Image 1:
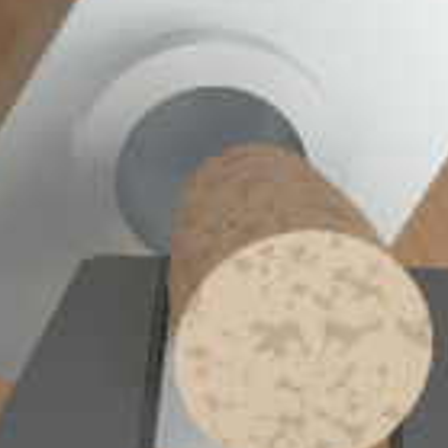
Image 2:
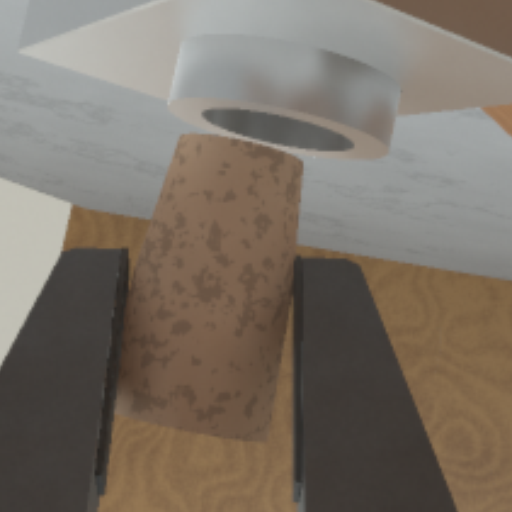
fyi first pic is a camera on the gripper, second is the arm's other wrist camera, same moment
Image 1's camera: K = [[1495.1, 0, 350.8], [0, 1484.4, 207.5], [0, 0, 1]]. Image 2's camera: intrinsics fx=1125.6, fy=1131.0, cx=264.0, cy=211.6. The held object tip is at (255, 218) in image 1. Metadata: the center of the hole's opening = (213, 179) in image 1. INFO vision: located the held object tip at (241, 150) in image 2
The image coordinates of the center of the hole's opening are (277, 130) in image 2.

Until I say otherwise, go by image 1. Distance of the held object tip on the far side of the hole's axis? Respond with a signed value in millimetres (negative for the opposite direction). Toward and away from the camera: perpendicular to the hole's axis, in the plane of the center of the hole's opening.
3.8

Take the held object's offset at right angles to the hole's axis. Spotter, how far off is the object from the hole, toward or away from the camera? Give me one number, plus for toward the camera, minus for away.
-3.8 mm

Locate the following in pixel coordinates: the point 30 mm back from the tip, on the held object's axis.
(302, 345)

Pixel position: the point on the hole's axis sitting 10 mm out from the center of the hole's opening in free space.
(223, 212)

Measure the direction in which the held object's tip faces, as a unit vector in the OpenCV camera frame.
[-0.18, -0.31, 0.93]

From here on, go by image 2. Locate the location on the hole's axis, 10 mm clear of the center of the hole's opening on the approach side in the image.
(260, 213)

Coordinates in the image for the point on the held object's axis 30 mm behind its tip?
(186, 409)

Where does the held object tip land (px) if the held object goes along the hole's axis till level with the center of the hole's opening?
(248, 120)

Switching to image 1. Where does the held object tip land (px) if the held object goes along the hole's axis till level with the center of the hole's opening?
(250, 206)

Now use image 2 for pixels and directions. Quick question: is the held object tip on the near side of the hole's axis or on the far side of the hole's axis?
Near side

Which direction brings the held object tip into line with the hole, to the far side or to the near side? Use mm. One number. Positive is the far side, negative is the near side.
2.7
